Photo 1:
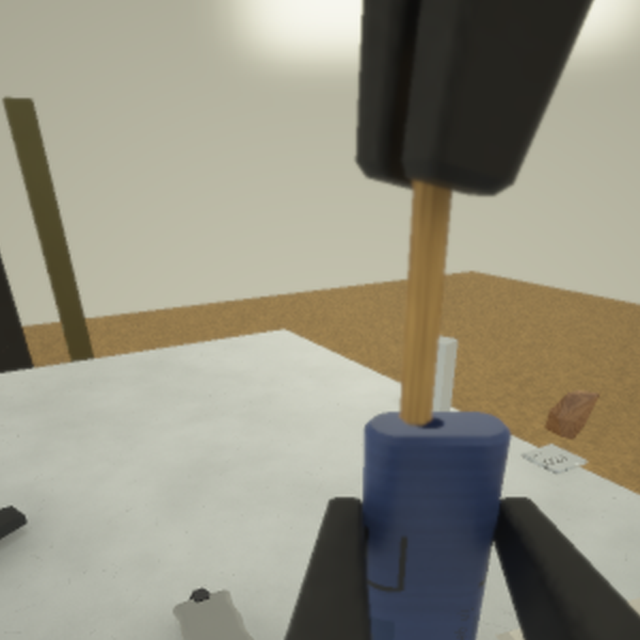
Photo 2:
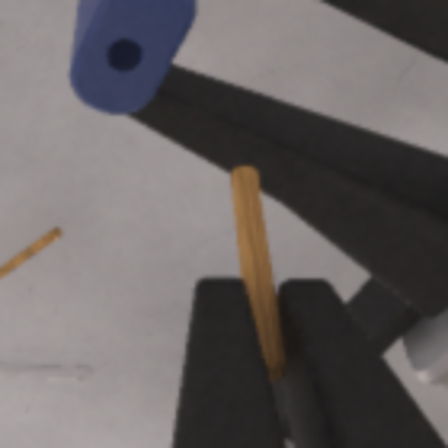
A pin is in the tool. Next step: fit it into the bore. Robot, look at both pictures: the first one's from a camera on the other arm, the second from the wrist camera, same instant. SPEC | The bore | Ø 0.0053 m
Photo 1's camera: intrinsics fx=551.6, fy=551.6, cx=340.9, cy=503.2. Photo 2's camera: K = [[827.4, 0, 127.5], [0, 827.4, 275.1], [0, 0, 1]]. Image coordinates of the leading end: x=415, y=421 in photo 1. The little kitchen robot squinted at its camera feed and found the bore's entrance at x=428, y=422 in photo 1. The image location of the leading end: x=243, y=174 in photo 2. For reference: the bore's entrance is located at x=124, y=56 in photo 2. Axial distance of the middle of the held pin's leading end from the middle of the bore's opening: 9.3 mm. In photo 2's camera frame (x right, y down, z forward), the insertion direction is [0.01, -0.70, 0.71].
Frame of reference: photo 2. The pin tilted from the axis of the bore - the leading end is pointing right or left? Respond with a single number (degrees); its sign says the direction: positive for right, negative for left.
+0.3
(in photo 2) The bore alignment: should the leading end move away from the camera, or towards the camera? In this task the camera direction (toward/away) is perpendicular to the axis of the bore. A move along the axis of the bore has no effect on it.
towards
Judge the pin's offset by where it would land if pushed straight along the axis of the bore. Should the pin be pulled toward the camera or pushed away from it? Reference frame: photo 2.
pulled
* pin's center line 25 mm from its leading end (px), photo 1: x=431, y=198
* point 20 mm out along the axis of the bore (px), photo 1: x=439, y=299
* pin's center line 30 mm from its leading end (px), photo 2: x=263, y=324
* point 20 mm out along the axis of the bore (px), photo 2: x=121, y=136
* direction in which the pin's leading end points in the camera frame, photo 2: [0.02, -0.70, 0.72]
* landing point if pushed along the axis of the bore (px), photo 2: x=238, y=138
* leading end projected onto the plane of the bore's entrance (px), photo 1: x=410, y=485
